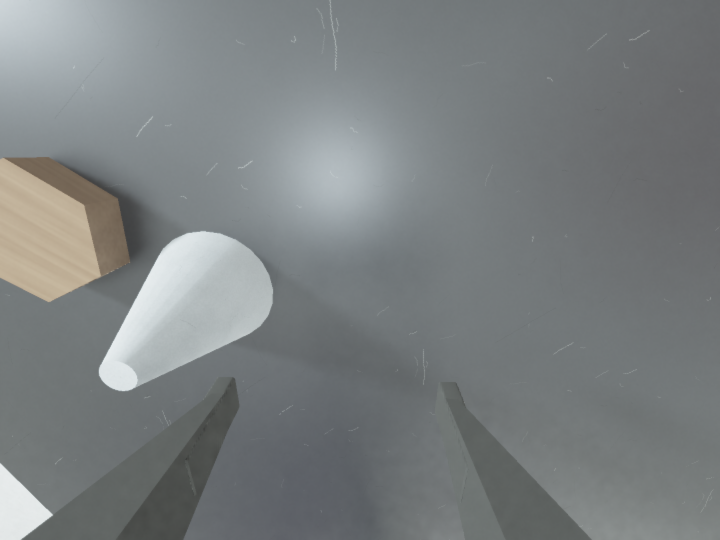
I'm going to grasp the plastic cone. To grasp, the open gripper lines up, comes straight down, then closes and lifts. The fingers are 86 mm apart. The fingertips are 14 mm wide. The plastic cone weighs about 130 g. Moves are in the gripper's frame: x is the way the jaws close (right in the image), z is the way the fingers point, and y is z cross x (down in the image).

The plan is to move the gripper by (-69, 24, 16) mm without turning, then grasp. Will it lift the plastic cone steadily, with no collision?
No

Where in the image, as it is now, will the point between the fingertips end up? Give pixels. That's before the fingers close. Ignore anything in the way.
(204, 406)

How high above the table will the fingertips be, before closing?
54 mm
